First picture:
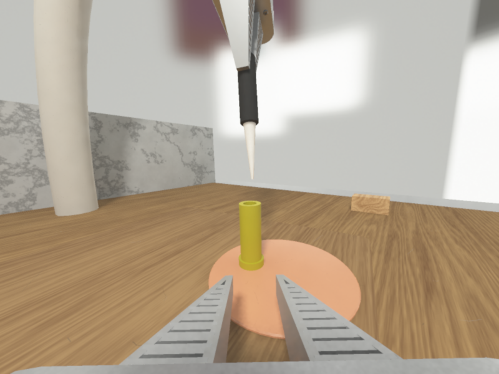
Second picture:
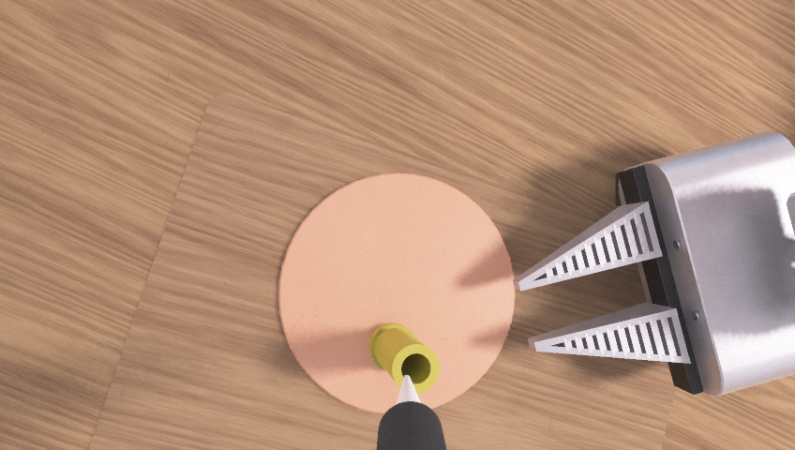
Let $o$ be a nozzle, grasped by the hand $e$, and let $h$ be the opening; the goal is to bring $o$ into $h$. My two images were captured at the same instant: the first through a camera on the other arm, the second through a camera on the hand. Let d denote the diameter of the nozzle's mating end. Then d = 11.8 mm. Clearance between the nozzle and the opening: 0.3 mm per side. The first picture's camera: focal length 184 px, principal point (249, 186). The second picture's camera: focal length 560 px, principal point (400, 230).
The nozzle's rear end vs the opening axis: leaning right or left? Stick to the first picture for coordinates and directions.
Left
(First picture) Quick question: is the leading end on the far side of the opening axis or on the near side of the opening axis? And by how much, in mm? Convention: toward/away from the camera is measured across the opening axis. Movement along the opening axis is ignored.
Far side, 7.6 mm
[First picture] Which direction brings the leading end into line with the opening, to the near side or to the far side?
Near side
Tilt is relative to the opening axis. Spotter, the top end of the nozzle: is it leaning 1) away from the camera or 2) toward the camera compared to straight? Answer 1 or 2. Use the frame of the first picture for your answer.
1
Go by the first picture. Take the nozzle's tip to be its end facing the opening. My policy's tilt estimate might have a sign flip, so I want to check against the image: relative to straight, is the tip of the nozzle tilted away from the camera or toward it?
The tip is tilted toward the camera.
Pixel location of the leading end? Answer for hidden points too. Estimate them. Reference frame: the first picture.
(252, 179)
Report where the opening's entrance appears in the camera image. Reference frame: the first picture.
(249, 203)
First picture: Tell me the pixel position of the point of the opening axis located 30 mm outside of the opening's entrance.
(249, 170)
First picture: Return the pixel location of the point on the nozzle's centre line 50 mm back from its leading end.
(249, 126)
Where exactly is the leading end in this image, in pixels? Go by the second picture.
(406, 378)
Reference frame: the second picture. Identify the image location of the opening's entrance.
(416, 368)
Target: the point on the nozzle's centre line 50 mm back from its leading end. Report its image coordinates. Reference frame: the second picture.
(410, 429)
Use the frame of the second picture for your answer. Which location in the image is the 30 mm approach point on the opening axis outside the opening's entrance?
(433, 385)
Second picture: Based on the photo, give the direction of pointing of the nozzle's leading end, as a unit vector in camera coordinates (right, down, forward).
[-0.01, -0.03, 1.00]
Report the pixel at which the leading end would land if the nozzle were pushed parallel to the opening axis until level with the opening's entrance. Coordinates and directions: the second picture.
(396, 367)
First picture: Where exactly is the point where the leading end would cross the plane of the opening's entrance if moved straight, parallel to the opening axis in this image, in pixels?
(252, 201)
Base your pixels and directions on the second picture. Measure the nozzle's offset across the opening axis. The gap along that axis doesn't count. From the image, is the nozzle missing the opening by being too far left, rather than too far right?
Yes
